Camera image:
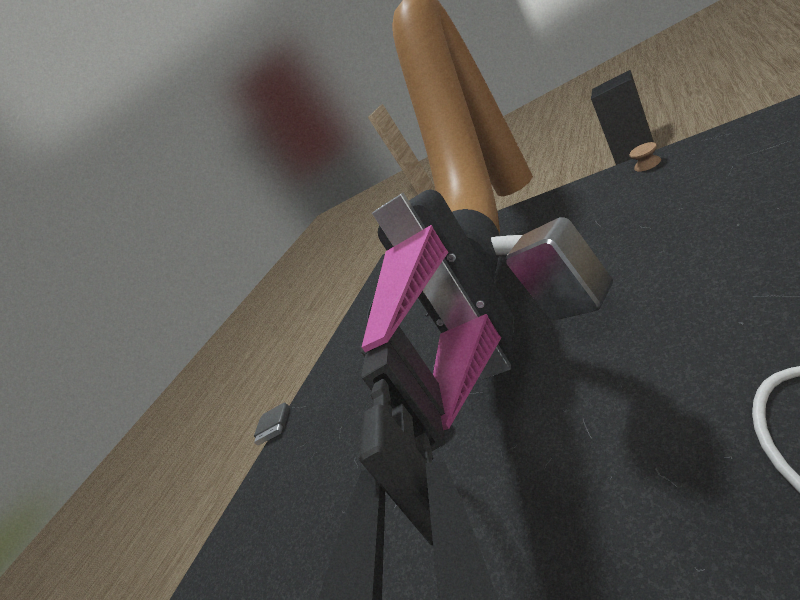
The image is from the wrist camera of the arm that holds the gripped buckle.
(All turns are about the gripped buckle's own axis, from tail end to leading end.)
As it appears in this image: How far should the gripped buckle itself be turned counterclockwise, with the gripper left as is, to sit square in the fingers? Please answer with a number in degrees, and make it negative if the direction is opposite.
-26
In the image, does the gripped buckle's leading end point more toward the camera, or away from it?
Away
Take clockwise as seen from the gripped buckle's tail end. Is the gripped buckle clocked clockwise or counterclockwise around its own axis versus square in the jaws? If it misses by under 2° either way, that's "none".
Counterclockwise
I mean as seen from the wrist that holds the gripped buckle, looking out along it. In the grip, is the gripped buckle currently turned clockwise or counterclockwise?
Counterclockwise
